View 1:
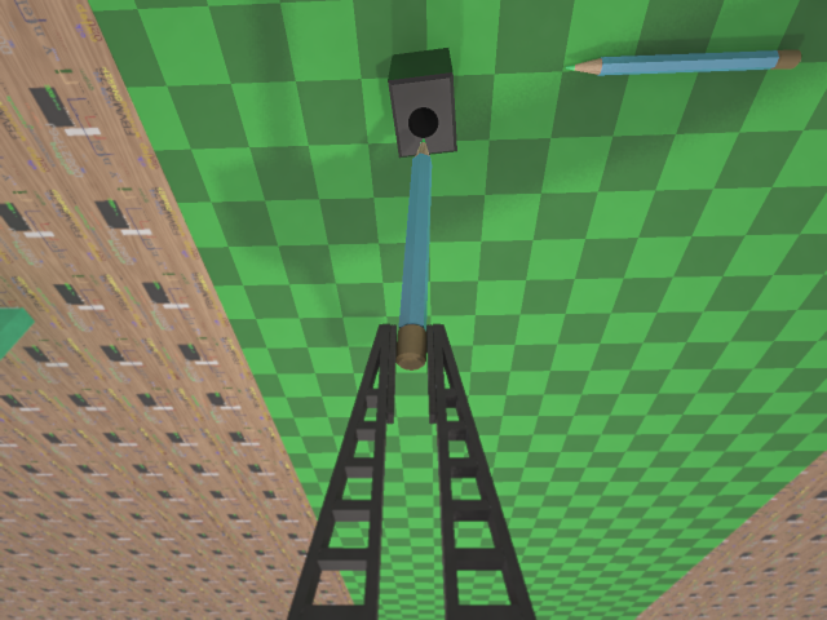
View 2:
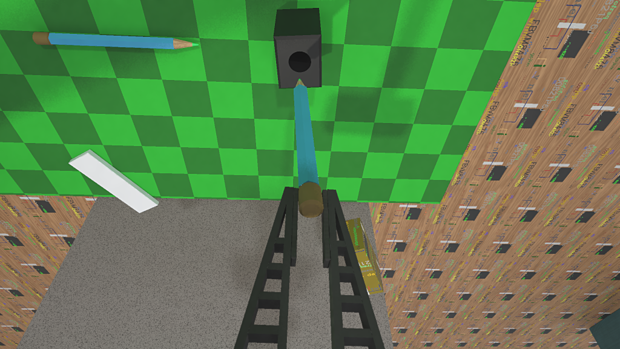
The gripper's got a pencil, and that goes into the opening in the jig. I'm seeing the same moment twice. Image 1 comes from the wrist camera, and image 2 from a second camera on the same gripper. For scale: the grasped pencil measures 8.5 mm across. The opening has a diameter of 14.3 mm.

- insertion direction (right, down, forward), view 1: [0.02, -0.68, 0.73]
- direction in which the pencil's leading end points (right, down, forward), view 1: [0.05, -0.78, 0.63]
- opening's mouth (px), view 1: (423, 123)
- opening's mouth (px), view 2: (299, 62)

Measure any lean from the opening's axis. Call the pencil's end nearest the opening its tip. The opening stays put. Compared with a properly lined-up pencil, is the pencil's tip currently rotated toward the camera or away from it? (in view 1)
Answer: The tip is rotated 8° toward the camera.

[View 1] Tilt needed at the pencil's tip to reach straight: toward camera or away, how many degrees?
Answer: Away, 8°
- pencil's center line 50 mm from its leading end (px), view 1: (419, 214)

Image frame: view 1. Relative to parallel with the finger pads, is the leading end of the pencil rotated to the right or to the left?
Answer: right
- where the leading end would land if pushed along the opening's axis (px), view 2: (299, 62)
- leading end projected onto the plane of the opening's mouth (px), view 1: (423, 121)
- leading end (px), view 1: (423, 139)
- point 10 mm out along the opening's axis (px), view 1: (423, 131)
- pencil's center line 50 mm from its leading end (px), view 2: (303, 120)

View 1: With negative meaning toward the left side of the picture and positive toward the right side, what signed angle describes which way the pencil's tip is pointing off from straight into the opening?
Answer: +2°

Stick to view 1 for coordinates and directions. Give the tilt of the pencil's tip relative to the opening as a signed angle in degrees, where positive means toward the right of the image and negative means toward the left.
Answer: +2°
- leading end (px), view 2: (299, 79)
